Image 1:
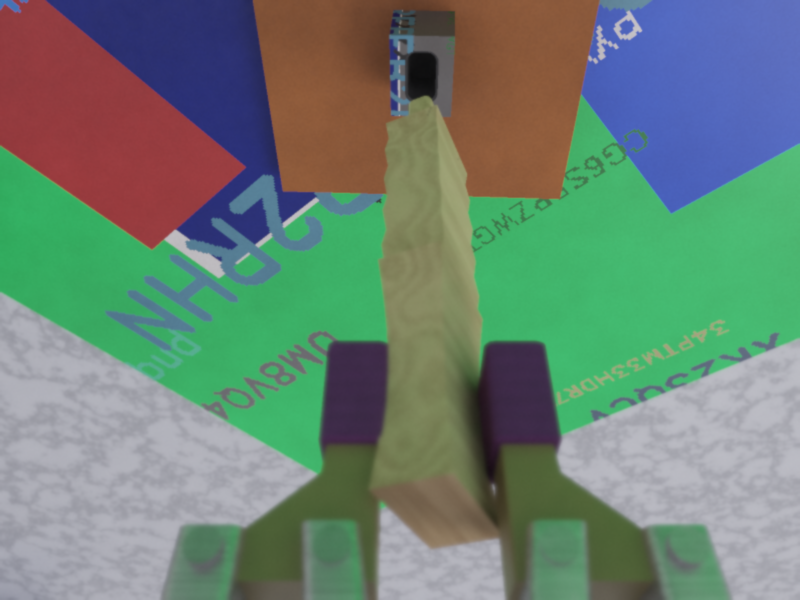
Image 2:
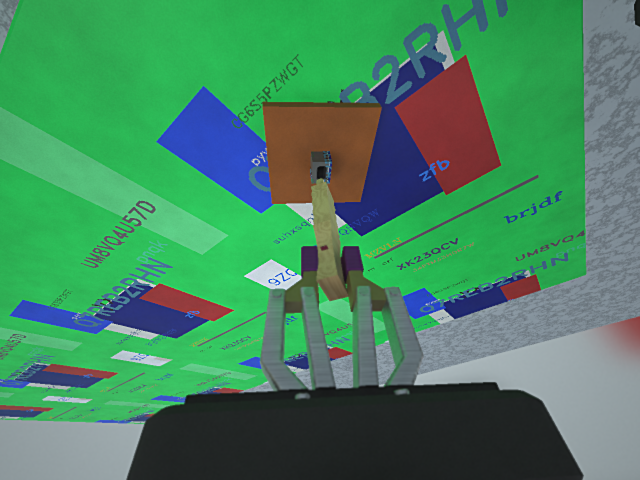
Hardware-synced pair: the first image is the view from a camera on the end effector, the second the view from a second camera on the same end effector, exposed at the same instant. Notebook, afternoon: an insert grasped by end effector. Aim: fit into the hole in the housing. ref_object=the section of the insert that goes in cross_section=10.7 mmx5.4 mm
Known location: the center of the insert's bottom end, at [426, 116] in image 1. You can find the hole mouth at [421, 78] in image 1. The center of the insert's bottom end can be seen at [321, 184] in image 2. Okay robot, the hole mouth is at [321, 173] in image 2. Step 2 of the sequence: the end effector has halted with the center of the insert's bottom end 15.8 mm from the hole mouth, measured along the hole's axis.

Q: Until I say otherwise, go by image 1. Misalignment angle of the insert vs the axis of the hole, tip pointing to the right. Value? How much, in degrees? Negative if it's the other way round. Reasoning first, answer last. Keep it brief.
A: Tip at [426, 116]
50 mm back along its center line: [432, 276]
If it were straight, that would be at [419, 262]
The difference has a component of 13.9 px to the right
At about 5.72 px/mm, that's 13.9 / 5.72 = 2.4 mm
Its back end leans asin(2.4 / 50) = 3° that way, so its tip points to the left
So: -3
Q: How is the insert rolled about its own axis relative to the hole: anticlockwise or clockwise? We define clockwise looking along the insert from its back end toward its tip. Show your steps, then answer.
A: Across its tip, its midline runs from [416, 120] to [437, 112]
Matched to the hole, that would run from [415, 116] to [438, 116]
So it's rolled about 23° anticlockwise
So: Anticlockwise
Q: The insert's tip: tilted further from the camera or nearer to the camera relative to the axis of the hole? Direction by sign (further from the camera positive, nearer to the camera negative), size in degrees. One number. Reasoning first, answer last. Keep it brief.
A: Tip at [426, 116]
50 mm back along its center line: [432, 276]
If it were straight, that would be at [419, 262]
The difference has a component of 14.3 px further from the camera
At about 4.27 px/mm, that's 14.3 / 4.27 = 3.3 mm
Its back end leans asin(3.3 / 50) = 4° that way, so its tip points nearer to the camera
So: -4
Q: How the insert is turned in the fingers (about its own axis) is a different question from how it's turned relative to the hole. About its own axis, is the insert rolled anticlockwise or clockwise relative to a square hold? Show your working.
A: Across its tip, its midline runs from [416, 120] to [437, 112]
Square in the fingers, that would run from [415, 116] to [438, 116]
So it's rolled about 23° anticlockwise
So: Anticlockwise
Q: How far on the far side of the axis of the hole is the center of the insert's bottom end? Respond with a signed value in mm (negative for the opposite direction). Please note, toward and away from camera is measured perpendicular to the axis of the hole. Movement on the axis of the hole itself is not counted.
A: 1.4
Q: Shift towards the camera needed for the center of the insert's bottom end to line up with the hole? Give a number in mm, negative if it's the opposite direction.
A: 1.4
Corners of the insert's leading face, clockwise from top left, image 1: [407, 102], [429, 94], [445, 130], [424, 137]
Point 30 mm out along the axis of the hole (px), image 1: [417, 143]
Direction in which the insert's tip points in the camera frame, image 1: [0.00, -0.75, 0.66]
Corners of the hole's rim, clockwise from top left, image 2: [317, 166], [326, 166], [325, 179], [316, 179]
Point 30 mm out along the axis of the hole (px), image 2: [325, 198]
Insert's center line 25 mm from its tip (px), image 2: [324, 205]
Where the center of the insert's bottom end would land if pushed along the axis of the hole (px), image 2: [319, 171]
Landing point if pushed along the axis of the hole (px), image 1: [428, 84]
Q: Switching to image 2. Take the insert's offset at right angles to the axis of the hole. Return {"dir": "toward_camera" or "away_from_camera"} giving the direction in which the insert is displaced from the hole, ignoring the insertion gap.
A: {"dir": "toward_camera"}
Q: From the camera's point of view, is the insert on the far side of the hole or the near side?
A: The near side
